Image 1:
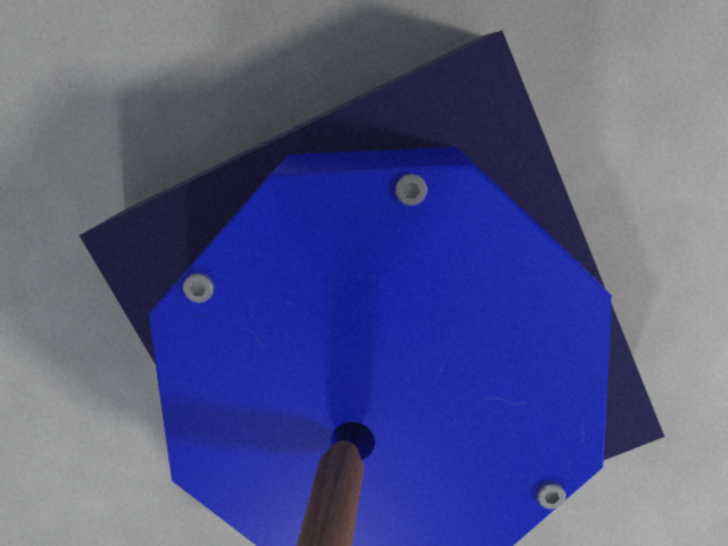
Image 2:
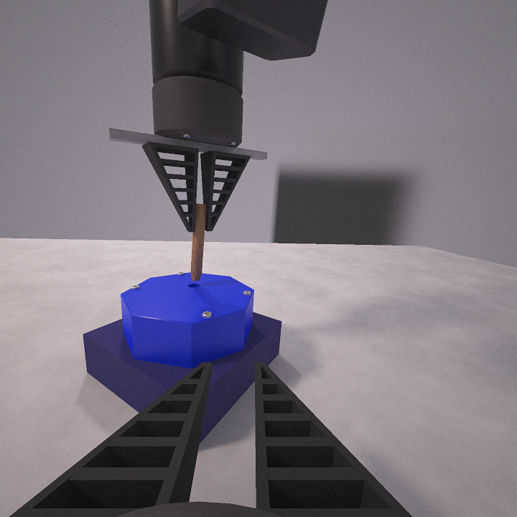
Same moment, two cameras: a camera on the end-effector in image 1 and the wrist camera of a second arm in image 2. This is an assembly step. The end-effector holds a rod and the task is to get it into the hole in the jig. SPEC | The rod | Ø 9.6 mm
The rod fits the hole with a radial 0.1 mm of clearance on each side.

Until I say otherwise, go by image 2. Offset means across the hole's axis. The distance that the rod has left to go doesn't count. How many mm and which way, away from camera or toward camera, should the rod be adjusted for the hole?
1 mm toward the camera.
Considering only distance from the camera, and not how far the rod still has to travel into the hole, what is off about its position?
It is too far from the camera
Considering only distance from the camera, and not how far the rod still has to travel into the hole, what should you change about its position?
Move it closer to the camera
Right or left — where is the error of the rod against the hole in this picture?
Right
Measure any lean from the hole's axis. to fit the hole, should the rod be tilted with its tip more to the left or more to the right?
right
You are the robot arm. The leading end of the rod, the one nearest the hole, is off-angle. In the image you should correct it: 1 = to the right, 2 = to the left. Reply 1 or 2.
1
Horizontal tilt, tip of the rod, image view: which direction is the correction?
Right
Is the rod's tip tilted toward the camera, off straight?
Yes.
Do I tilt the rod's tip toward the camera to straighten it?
No.
